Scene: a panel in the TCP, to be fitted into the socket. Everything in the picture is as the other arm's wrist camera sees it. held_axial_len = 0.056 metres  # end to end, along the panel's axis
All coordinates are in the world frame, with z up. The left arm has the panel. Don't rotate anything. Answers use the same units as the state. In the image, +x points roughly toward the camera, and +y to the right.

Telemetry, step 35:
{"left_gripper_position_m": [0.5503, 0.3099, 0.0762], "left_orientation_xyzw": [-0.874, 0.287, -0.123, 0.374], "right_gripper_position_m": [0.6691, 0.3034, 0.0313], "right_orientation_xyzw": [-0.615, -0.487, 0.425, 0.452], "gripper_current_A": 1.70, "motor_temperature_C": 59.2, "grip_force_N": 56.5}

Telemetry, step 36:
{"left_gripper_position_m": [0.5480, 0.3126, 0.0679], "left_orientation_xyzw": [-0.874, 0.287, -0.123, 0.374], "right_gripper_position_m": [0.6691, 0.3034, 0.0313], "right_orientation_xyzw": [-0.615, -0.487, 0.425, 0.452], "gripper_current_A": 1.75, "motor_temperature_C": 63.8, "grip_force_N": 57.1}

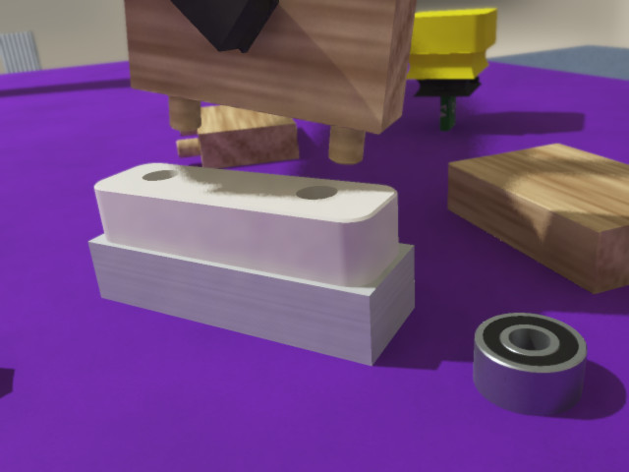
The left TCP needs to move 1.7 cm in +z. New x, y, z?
[0.5480, 0.3126, 0.0849]
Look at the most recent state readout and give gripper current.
1.75 A
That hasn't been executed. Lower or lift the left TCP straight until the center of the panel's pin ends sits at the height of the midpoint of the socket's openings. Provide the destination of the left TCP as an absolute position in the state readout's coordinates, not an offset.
[0.5480, 0.3126, 0.0614]
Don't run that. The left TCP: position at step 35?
[0.5503, 0.3099, 0.0762]
